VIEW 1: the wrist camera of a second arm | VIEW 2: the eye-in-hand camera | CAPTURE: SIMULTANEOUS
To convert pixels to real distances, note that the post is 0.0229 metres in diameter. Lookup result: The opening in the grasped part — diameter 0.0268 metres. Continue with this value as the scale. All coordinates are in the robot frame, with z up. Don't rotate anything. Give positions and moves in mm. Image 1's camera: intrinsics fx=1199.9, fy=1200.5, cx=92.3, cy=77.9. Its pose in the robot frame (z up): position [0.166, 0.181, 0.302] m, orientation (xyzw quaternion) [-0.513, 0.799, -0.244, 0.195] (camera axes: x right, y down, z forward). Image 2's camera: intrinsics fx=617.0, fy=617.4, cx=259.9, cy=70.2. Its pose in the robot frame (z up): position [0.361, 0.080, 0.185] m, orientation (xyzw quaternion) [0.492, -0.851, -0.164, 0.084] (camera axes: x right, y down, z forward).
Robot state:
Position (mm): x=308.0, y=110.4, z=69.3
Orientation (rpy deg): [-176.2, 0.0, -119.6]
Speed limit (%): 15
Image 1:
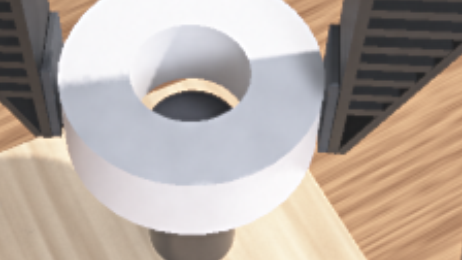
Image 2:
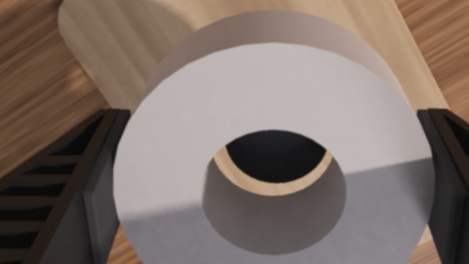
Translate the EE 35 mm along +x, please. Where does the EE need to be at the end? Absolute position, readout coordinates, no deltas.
x=343.0, y=110.4, z=69.3

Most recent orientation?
[-176.2, 0.0, -119.6]

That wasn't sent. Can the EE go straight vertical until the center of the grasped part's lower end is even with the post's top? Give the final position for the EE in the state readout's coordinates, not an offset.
x=308.0, y=110.4, z=67.4
